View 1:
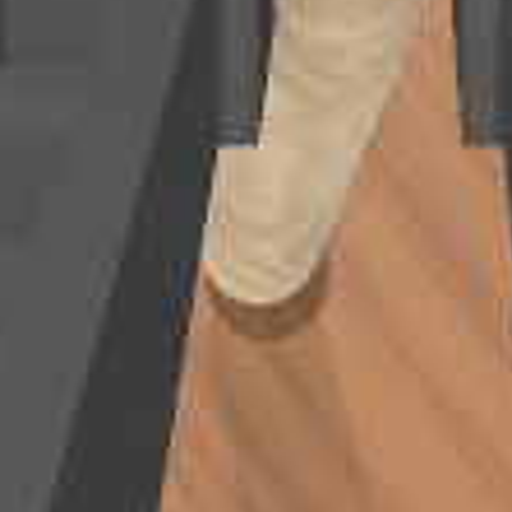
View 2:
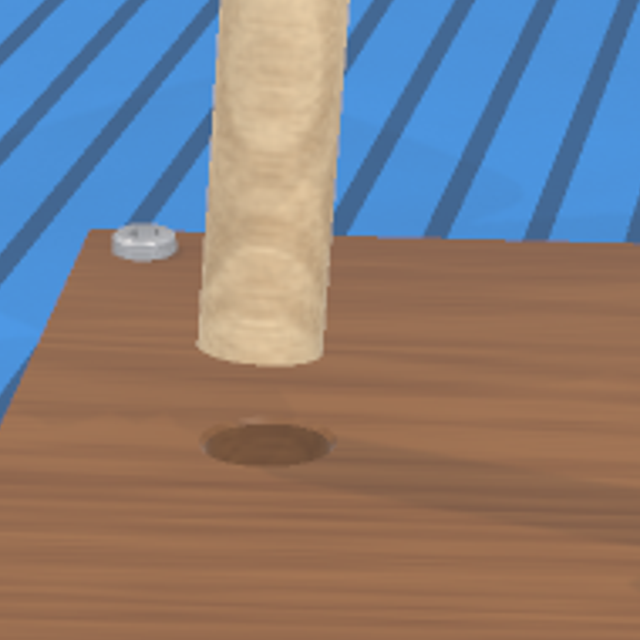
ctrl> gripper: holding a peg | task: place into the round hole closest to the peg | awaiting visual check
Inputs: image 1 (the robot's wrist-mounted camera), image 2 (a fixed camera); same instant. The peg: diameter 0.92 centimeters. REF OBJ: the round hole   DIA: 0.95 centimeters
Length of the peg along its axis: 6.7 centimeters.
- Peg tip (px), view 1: [259, 242]
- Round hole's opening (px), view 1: [268, 273]
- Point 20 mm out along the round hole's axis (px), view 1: [268, 188]
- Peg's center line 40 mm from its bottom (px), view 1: [331, 34]
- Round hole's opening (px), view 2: [267, 441]
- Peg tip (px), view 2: [260, 348]
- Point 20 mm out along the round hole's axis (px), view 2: [266, 182]
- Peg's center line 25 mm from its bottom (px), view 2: [284, 9]
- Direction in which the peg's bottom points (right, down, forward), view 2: [-0.08, 0.95, 0.31]
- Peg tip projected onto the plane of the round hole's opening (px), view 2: [260, 443]
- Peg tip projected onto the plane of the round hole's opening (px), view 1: [259, 273]

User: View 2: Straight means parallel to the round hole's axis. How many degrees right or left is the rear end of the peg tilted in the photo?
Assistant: 4° right.

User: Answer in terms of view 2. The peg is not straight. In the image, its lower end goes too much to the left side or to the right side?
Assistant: left

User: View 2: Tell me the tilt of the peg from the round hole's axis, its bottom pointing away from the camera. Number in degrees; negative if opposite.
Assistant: -5

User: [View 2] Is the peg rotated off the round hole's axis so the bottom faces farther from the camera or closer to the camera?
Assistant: Closer

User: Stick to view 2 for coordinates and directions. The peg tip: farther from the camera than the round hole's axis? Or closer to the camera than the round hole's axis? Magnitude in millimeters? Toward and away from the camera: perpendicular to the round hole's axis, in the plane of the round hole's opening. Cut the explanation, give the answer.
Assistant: Closer, 1 mm
